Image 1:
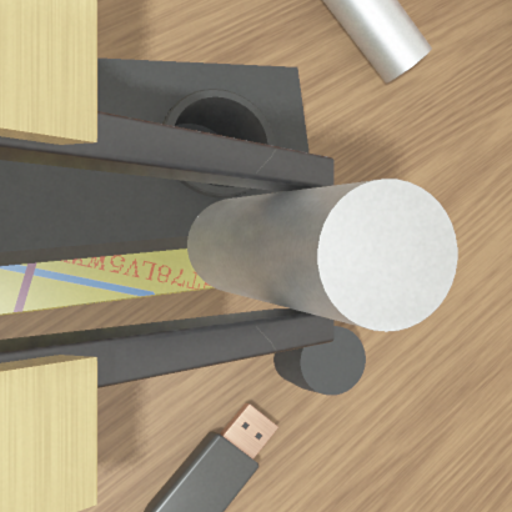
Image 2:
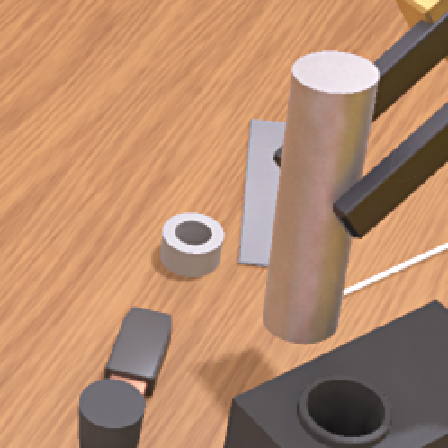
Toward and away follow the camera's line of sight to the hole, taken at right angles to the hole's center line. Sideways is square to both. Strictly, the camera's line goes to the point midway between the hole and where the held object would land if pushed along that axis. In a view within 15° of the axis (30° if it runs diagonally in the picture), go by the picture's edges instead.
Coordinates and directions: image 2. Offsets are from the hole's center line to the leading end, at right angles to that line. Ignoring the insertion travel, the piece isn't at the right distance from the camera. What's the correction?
Bring it closer to the camera.
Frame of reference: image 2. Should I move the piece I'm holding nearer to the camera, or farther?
I should move it nearer.
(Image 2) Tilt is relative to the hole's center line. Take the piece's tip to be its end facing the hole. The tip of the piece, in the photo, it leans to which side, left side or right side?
right
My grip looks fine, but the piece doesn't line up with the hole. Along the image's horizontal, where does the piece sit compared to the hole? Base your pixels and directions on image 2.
To the left of it.
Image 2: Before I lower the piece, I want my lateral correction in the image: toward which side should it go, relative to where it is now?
The right.
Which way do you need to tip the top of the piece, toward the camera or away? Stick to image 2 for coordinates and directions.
toward
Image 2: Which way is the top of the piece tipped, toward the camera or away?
away
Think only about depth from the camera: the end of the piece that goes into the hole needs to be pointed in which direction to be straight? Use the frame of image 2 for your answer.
Away from the camera
